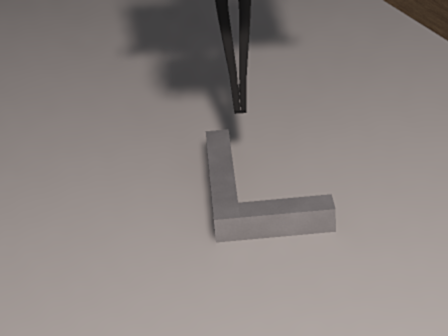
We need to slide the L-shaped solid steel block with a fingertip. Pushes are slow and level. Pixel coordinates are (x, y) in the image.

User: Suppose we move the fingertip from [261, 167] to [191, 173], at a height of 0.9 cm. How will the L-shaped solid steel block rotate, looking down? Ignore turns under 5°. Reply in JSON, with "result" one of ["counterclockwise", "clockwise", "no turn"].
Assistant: {"result": "counterclockwise"}
